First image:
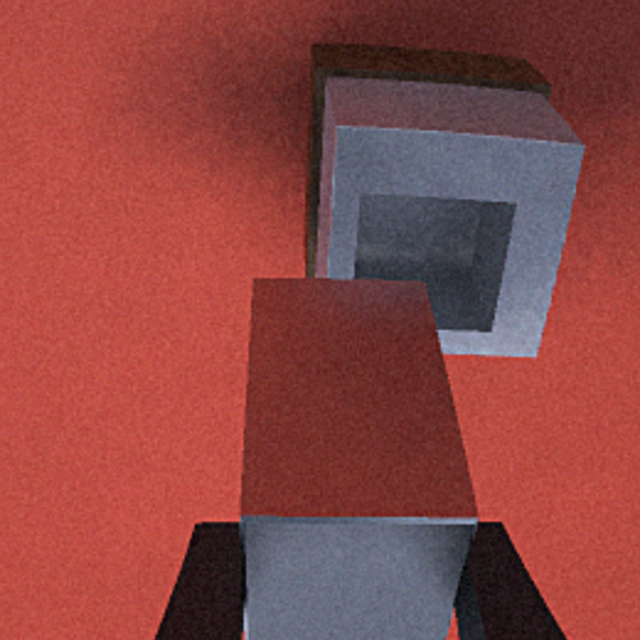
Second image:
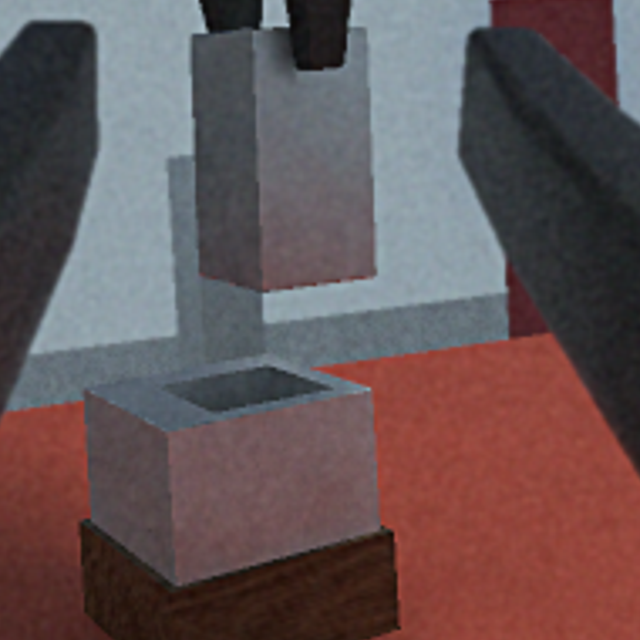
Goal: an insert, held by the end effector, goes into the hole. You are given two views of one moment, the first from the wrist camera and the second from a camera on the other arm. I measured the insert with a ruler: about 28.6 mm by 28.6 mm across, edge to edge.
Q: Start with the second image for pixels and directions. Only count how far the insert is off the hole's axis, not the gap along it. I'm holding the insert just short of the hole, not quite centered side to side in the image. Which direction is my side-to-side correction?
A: Leftward.
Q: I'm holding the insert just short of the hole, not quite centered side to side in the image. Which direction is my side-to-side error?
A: Rightward.
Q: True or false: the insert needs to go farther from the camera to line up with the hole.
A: True
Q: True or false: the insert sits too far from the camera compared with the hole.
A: False
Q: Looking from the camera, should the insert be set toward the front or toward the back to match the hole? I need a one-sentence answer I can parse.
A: It should be set toward the back.
